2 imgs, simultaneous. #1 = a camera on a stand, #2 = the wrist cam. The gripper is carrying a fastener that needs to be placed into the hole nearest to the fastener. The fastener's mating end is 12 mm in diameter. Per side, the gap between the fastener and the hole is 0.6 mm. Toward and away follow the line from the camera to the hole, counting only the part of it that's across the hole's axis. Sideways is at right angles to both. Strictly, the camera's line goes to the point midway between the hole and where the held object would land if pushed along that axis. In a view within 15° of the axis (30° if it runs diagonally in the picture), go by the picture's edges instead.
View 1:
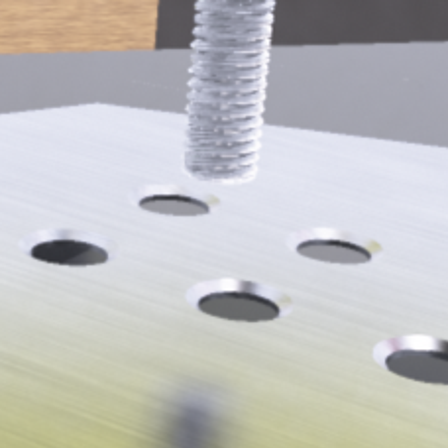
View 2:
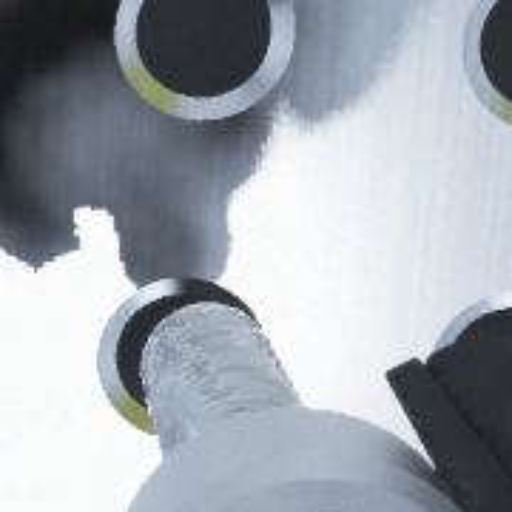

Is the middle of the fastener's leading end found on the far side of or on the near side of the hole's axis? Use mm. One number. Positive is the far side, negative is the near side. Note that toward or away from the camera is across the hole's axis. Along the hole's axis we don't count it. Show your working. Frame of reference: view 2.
View 2: tip at (206, 363), hole at (182, 359)
View 1: tip at (218, 172), hole at (239, 300)
Let g be the gap along the axis, d the offset away from view 2's camera, and s the offset to the right in view 2
s ≈ 2.0 mm
In view 2 it looks 1.0 mm out along the axis: 0.32 g + 0.95 d - 0.02 s = 1.0
In view 1 it looks 19.2 mm out along the axis: 0.93 g - 0.02 d + 0.38 s = 19.2
Solving: g = 19.7 mm, d = -5.5 mm
Answer: -5.5

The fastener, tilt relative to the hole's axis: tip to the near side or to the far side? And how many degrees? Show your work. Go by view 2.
If it were straight, the fastener would be seen about 19° from end-on
It's seen about 19° from end-on
Its back end leans 19 - 19 = 0°
Answer: 0 deg
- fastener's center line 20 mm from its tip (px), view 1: (231, 43)
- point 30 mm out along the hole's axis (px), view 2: (221, 466)
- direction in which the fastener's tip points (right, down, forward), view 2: [0.06, -0.23, 0.97]
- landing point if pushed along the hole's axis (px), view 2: (181, 304)
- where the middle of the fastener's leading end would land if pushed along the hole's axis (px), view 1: (206, 291)

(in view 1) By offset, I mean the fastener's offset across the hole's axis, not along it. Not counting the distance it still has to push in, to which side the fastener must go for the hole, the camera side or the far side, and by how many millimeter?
To the camera side, 2.4 mm.

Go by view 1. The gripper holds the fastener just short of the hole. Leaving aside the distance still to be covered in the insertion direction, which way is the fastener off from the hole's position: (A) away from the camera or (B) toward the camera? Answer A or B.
A
